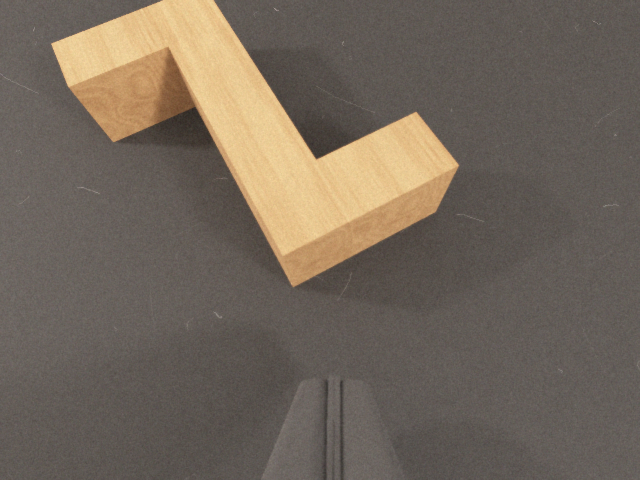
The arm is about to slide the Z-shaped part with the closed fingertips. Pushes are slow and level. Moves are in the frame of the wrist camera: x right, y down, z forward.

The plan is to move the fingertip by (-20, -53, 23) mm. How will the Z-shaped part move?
It slides along with almost no turn.

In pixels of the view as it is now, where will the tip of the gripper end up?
(274, 216)

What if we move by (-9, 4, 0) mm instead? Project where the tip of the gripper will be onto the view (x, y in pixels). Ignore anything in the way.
(303, 409)

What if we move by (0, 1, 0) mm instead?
(334, 398)

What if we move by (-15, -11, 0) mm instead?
(283, 355)

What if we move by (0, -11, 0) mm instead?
(334, 356)
